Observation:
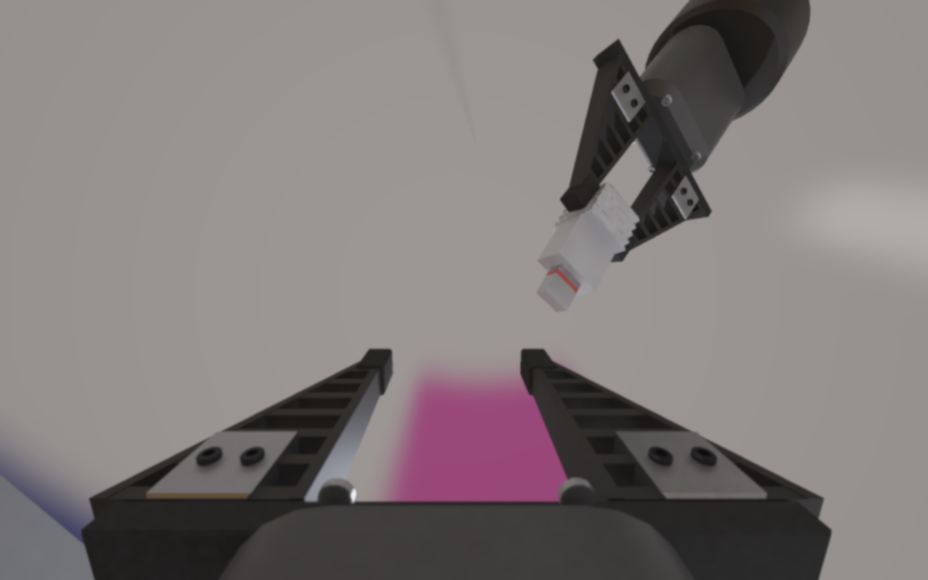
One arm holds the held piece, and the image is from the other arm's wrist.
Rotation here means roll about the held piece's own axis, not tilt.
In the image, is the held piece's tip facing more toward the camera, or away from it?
toward
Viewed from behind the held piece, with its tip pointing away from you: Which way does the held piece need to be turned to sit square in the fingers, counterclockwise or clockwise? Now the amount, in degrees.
7° counterclockwise
